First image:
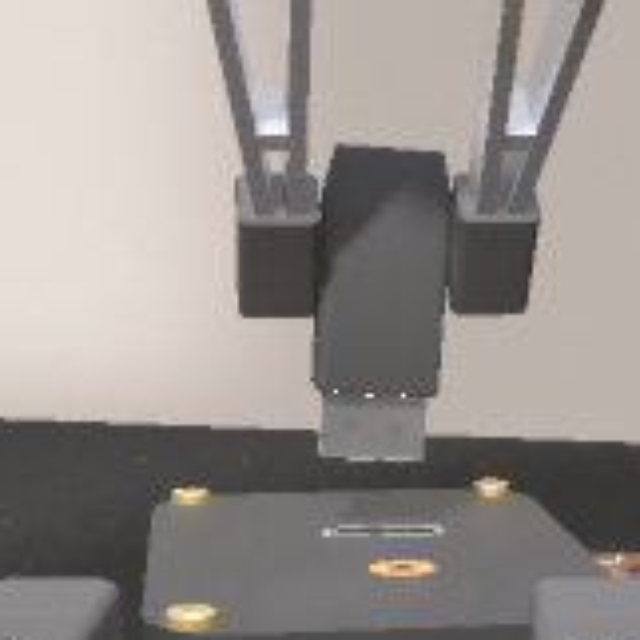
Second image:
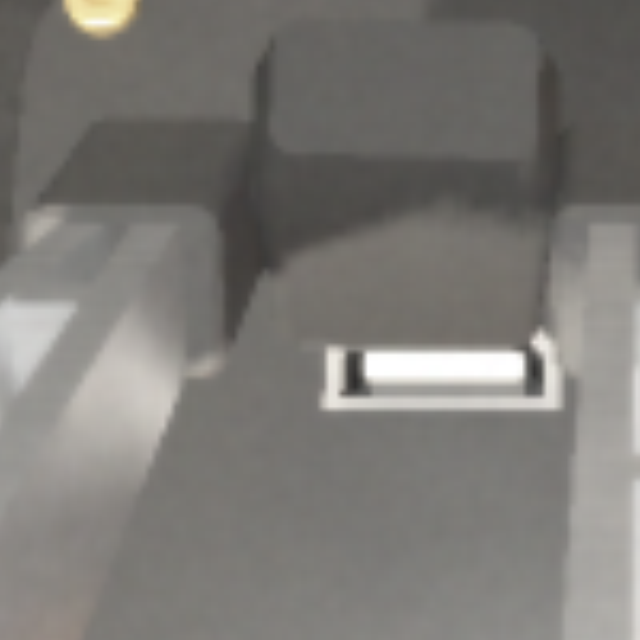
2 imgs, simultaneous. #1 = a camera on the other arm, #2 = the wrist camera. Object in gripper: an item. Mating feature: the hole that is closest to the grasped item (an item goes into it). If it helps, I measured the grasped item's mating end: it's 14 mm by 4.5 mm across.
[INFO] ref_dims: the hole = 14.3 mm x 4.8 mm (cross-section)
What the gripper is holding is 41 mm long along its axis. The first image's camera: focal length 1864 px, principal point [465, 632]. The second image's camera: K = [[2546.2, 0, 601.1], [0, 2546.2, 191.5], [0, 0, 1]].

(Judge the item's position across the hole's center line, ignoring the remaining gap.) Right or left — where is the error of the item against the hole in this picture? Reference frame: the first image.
Left

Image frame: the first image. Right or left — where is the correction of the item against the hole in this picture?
Right

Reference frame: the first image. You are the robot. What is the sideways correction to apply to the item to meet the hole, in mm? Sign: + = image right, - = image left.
+1.5 mm

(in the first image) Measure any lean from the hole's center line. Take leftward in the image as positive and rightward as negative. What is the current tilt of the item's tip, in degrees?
5°

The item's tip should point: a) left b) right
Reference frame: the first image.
b
